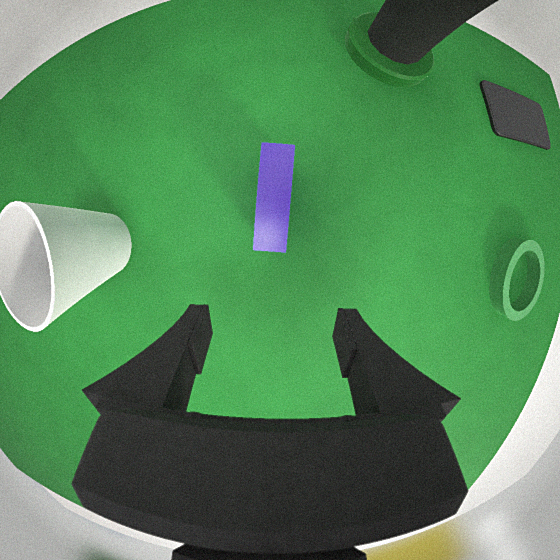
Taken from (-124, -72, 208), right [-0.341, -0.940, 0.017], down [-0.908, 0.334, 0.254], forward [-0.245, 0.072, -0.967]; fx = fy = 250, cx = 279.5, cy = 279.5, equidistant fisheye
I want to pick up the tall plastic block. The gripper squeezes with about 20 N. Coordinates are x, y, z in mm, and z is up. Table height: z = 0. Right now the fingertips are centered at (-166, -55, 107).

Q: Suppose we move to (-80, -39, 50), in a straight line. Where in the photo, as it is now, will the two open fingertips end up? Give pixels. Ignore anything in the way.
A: (164, 175) and (246, 171)

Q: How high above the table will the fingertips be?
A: 50 mm

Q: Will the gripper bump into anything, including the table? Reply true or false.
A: true

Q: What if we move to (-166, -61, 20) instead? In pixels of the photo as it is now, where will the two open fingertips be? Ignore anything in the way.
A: (245, 271) and (317, 273)

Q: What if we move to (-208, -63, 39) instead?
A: (265, 327) and (338, 328)
